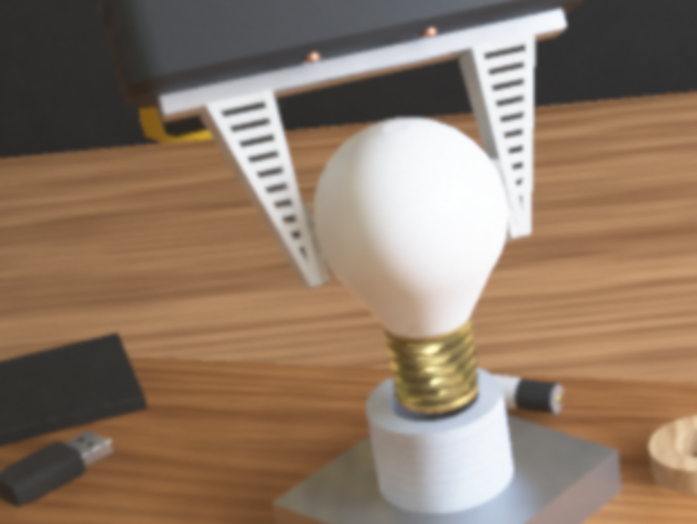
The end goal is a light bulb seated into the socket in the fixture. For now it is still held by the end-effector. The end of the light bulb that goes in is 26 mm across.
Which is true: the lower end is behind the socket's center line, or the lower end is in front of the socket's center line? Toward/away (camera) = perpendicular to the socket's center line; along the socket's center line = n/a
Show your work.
Lower end at [437, 392], socket at [433, 398]
Gap along the axis ≈ 7.2 mm
Pushed straight in, it lands at [440, 412]
Its miss has a component of 15.0 px toward the viewer
Scale that way ≈ 1.66 px/mm
Offset = 15.0 / 1.66 = 9.0 mm
So: In front
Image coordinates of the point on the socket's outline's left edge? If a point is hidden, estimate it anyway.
[389, 405]
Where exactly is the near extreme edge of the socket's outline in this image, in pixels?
[437, 421]
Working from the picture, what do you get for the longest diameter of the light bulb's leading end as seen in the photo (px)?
79
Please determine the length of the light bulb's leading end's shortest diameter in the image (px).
39
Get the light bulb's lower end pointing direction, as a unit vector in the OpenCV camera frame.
[0.07, 0.83, 0.55]
